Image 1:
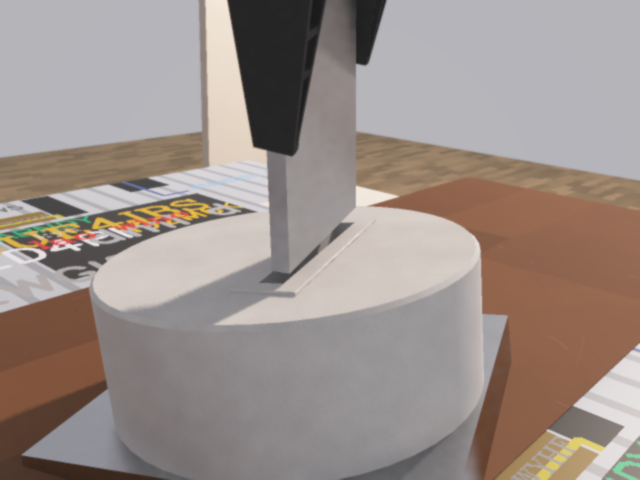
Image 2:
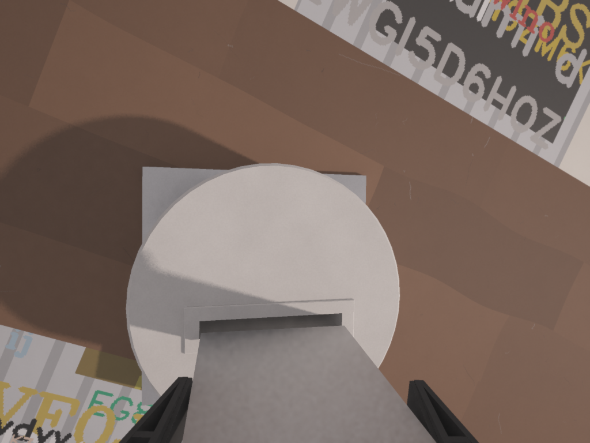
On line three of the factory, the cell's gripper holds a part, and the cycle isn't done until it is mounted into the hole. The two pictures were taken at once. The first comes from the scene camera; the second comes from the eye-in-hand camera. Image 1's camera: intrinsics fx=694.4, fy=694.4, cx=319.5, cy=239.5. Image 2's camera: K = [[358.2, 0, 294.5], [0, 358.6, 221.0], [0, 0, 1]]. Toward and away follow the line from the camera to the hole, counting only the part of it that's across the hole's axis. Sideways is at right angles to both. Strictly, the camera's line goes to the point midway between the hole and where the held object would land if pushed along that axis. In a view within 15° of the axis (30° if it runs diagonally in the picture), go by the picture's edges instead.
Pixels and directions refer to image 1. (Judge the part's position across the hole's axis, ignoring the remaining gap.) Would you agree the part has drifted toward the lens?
Yes
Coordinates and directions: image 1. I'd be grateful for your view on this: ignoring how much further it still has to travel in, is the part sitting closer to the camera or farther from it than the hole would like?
closer
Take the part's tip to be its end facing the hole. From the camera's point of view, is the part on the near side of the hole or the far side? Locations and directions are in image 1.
The near side.
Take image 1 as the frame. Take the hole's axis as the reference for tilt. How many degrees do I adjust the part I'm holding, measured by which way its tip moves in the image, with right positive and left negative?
4°
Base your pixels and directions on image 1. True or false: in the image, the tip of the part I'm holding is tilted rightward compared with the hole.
False
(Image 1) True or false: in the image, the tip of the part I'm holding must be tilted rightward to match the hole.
True
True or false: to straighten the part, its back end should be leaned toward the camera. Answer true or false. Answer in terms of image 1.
false
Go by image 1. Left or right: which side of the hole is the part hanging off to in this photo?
right
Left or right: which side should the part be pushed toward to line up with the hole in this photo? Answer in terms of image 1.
left
